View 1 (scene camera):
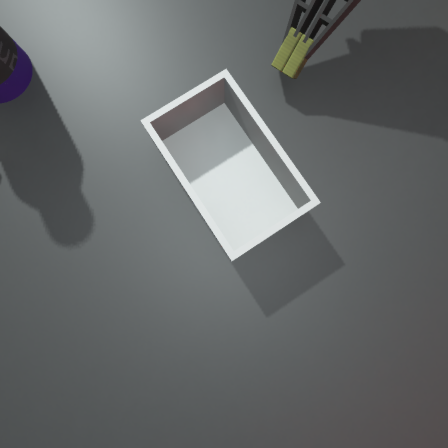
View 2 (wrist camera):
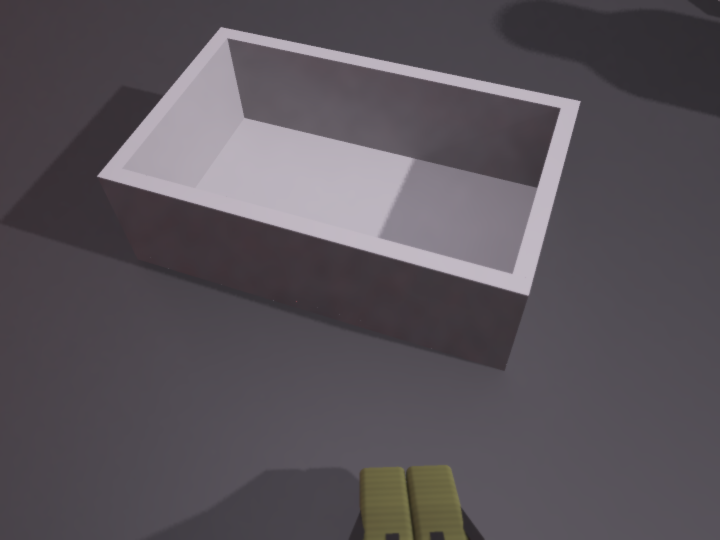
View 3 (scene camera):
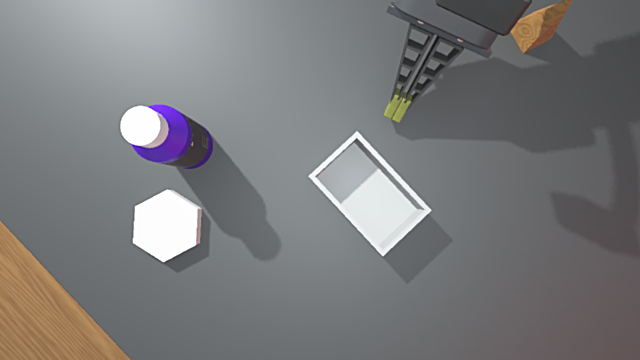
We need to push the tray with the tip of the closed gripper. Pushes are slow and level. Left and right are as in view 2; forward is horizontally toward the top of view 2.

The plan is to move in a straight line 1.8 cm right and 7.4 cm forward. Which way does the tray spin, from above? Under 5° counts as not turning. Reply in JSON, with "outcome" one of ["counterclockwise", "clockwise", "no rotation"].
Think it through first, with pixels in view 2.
The push goes from (406, 512) to (466, 213).
In view 2, it goes mostly up.
The center of mass is at (350, 193). Projected to the push's height, it's at (350, 200).
The push's line passes right of the center of mass.
Pushing up, right of the center of mass, turns it counterclockwise.
Answer: {"outcome": "counterclockwise"}

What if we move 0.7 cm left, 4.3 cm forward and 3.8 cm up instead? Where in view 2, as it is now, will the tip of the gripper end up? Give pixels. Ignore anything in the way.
(364, 206)

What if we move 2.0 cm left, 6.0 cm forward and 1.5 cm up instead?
(308, 221)

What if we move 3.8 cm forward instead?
(399, 338)

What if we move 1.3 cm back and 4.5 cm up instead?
(421, 506)

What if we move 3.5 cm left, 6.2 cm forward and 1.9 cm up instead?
(240, 202)

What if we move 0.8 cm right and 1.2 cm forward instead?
(443, 451)
